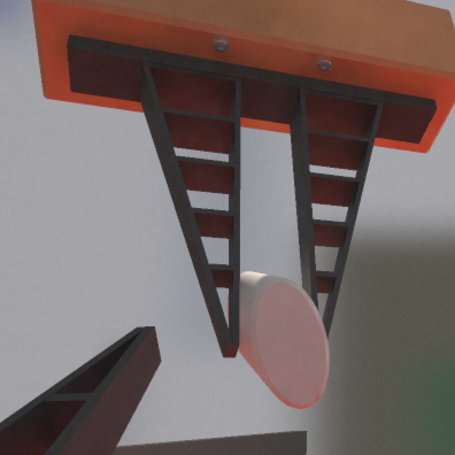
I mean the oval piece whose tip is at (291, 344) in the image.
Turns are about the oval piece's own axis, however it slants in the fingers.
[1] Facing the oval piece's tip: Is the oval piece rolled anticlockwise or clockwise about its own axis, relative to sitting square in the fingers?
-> anticlockwise
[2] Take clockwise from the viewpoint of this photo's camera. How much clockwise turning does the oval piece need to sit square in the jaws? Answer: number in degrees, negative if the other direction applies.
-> 18
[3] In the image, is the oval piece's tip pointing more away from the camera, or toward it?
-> toward
